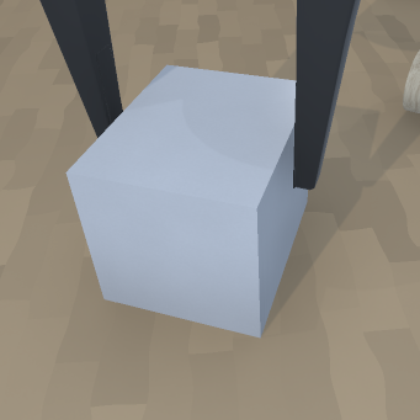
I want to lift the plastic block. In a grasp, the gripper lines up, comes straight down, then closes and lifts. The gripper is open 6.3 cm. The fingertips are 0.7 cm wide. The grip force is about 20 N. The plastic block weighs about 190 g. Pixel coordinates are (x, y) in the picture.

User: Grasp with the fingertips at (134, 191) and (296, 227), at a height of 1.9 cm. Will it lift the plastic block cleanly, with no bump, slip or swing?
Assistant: Yes.
